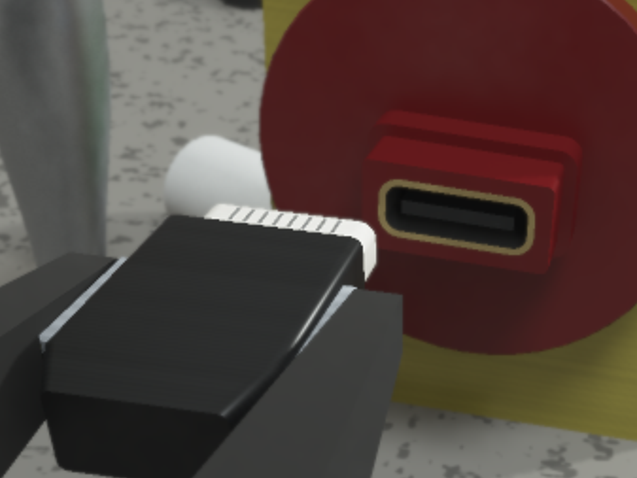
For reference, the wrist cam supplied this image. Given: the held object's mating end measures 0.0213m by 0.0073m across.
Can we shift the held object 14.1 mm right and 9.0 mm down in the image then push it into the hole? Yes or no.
No. Swing the held object's back end 2° up in the image, pivoting on its leading end. Turn it 2° clockwise, as seen from its back end. Then make that move, and push it straight in.
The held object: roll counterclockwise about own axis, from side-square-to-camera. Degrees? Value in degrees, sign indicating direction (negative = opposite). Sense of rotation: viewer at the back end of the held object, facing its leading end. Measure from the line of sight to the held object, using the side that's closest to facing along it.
34
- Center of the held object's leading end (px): (293, 237)
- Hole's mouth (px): (456, 217)
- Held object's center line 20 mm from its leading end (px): (230, 322)
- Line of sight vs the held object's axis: 36°
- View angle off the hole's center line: 29°
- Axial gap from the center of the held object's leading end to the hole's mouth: 25.9 mm
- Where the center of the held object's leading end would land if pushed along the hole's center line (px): (357, 158)
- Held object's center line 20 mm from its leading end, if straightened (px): (229, 317)
